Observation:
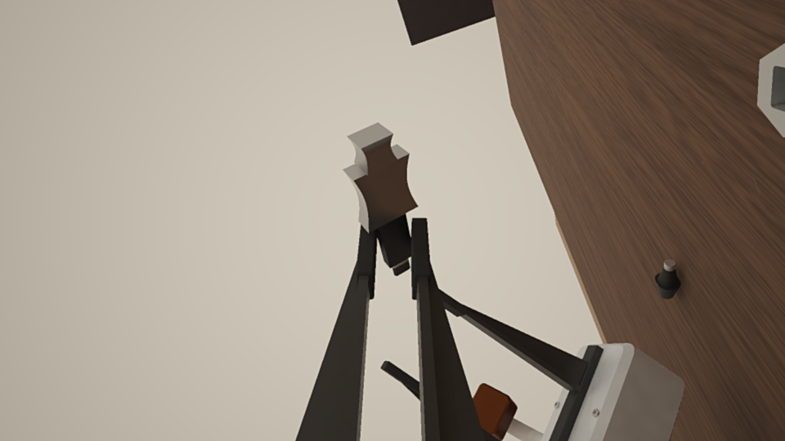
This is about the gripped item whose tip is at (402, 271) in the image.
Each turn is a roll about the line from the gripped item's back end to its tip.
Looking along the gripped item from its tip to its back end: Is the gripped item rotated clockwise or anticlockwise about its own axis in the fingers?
clockwise
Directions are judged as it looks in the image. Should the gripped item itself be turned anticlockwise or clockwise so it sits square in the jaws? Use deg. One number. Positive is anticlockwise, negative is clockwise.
-31
